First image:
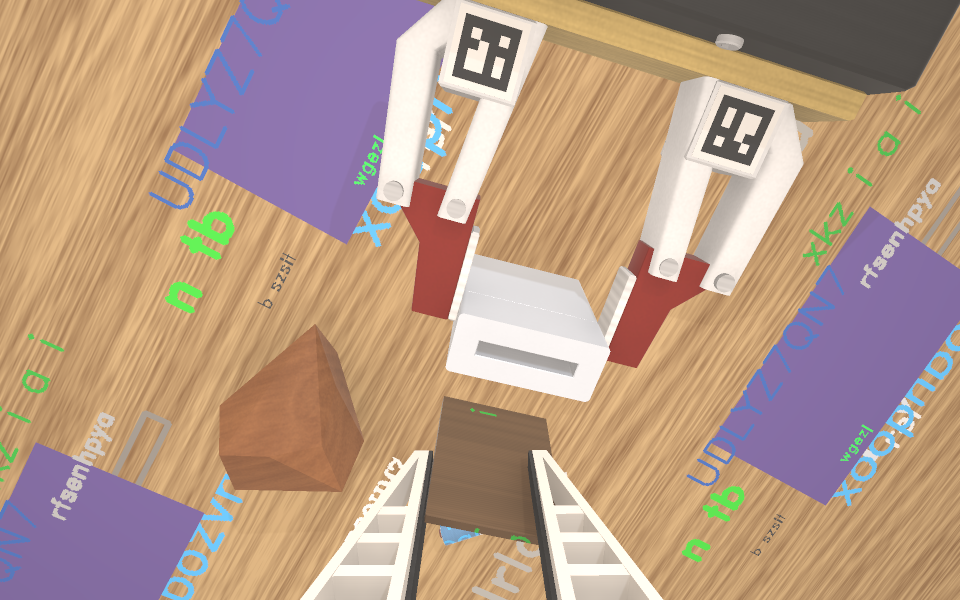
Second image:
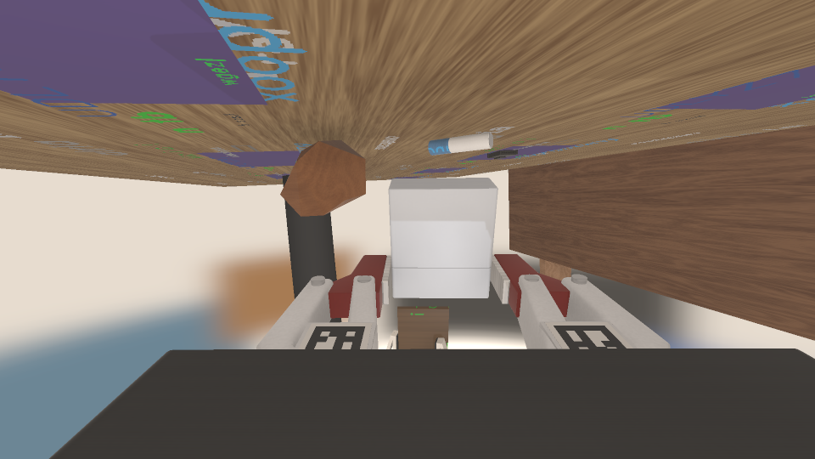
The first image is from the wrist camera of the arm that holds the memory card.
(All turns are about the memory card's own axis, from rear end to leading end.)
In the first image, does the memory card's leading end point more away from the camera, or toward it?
Away
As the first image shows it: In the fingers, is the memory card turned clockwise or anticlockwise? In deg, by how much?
14.5° clockwise
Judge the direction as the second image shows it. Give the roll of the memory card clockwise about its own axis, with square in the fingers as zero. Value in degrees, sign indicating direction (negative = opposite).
-14.5
